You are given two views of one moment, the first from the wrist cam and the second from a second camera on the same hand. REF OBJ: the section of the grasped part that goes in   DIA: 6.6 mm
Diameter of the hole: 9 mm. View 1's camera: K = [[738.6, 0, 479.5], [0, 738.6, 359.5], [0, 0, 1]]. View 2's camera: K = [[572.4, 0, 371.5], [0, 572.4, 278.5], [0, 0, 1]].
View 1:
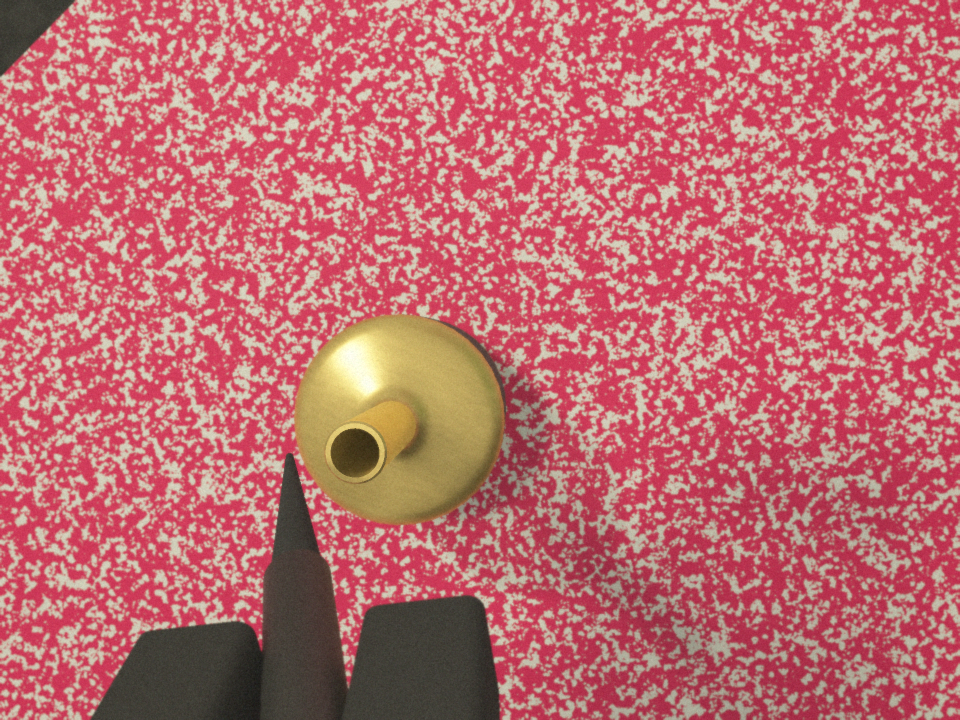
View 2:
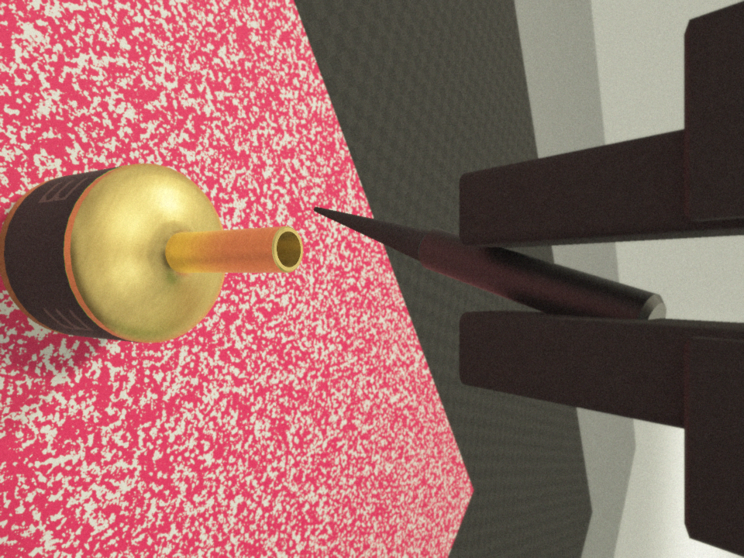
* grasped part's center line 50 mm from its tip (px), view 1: [300, 624]
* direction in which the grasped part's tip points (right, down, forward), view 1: [-0.26, -0.25, 0.93]
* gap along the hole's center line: 7.1 mm
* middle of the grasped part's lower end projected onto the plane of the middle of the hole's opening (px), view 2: [293, 211]
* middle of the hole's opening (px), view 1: [355, 452]
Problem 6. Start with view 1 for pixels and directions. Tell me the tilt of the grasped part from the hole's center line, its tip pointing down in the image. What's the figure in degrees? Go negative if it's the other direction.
-12.5
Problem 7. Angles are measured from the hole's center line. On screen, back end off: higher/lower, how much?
Lower, 12.5°
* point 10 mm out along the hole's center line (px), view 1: [342, 462]
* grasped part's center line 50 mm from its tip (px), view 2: [471, 261]
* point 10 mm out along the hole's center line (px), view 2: [320, 248]
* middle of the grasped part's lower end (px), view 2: [315, 209]
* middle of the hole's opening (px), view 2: [289, 249]
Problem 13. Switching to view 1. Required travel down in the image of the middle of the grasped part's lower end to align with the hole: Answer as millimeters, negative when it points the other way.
0.5
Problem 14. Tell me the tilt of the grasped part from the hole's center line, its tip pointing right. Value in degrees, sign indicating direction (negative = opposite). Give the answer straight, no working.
-17.8
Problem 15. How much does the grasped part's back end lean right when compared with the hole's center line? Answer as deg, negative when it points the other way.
17.8
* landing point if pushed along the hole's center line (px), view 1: [301, 449]
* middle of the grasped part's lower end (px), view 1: [289, 456]
